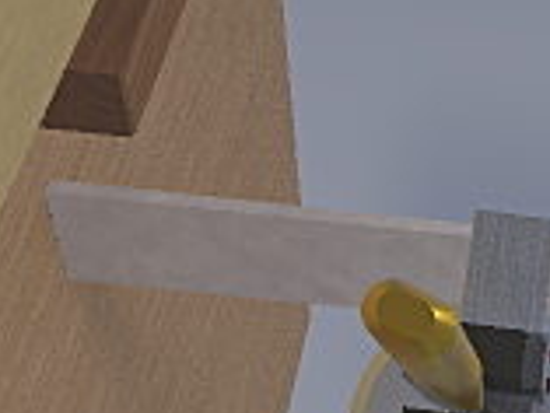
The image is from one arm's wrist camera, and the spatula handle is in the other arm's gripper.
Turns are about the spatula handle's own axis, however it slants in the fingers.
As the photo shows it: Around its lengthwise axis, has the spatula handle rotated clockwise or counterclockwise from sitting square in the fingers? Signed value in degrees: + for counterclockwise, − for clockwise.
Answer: -20

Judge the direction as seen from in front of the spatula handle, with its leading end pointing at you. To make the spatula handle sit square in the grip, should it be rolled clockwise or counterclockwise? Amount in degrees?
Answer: Counterclockwise, 20 degrees

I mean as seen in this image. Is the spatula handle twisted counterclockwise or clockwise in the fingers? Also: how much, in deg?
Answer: Clockwise, 20 degrees
